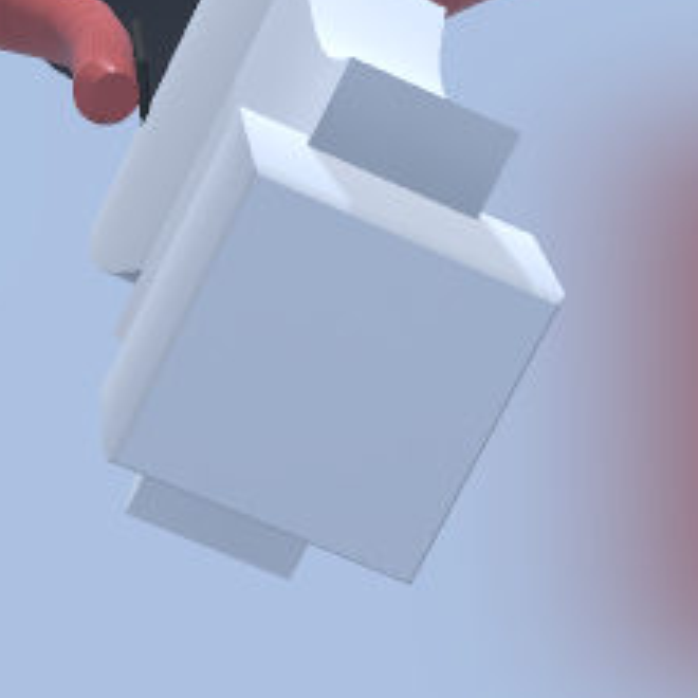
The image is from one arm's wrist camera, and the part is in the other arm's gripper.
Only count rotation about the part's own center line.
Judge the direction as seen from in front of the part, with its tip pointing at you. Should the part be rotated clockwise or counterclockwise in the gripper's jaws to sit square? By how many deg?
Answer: 29 degrees counterclockwise

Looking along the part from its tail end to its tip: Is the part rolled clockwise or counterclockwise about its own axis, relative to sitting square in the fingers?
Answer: Counterclockwise

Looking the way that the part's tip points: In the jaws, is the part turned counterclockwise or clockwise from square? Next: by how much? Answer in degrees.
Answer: 29 degrees counterclockwise
